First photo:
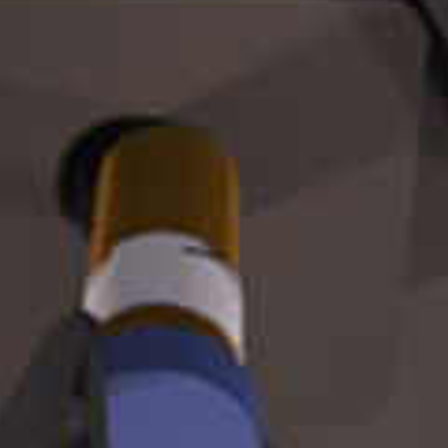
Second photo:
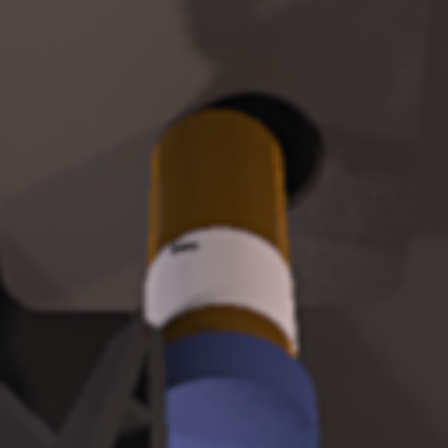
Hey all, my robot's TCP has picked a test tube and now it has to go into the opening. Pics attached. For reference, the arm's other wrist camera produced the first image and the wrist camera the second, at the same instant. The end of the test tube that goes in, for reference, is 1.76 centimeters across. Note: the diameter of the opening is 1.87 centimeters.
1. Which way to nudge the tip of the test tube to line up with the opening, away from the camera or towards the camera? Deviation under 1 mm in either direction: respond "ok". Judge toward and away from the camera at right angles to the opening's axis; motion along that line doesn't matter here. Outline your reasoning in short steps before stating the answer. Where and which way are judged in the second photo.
The second photo: tip at [216, 163], opening at [249, 158]
The first photo: tip at [169, 183], opening at [134, 187]
Let g be the gap along the axis, d the offset away from the second photo's camera, and s the offset to the right in the second photo
s ≈ -4.5 mm
In the second photo it looks 0.5 mm out along the axis: 0.53 g + 0.85 d + 0.02 s = 0.5
In the first photo it looks -0.9 mm out along the axis: 0.47 g - 0.88 d + 0.1 s = -0.9
Solving: g = 0.2 mm, d = 0.6 mm
Answer: ok

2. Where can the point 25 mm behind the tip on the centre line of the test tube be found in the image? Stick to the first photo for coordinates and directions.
[164, 285]

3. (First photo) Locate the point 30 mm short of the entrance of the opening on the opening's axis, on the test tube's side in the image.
[123, 312]

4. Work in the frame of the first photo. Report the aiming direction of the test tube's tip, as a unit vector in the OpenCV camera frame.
[0.03, -0.62, 0.78]

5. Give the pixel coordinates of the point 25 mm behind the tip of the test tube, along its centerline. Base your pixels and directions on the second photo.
[218, 272]

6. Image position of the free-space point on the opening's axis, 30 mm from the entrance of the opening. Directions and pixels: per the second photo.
[255, 291]

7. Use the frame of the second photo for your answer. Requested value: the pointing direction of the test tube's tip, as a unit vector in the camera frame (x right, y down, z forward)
[-0.01, -0.69, 0.72]

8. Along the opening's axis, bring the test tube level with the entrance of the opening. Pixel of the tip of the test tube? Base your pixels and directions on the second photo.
[216, 163]

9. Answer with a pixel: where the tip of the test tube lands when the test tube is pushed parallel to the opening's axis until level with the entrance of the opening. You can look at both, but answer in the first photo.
[169, 182]
